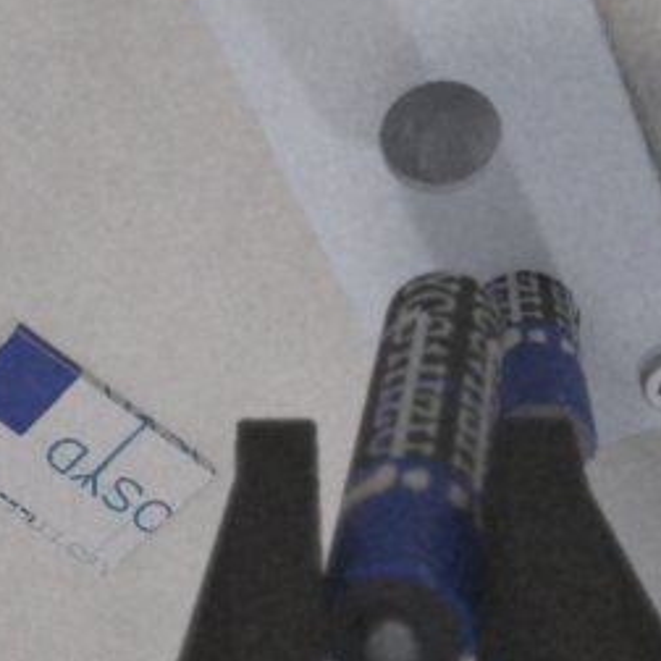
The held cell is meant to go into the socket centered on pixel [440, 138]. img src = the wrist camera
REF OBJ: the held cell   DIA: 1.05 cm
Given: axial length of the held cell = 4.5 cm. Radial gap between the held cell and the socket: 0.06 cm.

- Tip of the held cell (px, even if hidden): (444, 323)
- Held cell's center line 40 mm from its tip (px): (398, 598)
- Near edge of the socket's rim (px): (437, 80)
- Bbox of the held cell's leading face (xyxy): [387, 271, 502, 373]
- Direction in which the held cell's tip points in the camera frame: [0.20, -0.53, 0.83]
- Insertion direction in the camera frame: [0.09, -0.58, 0.81]
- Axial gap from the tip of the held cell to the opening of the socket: 18.9 mm
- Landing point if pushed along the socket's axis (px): (440, 225)
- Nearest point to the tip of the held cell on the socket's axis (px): (446, 230)
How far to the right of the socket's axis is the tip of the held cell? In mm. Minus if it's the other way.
-0.5
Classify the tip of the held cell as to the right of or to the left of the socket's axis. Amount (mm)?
Left, 0.5 mm
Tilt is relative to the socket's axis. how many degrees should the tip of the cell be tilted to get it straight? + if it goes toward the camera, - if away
+4°
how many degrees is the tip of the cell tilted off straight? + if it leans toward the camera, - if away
-4°
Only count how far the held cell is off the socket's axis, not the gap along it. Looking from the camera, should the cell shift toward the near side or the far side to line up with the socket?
Near side
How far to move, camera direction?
9.1 mm toward the camera.
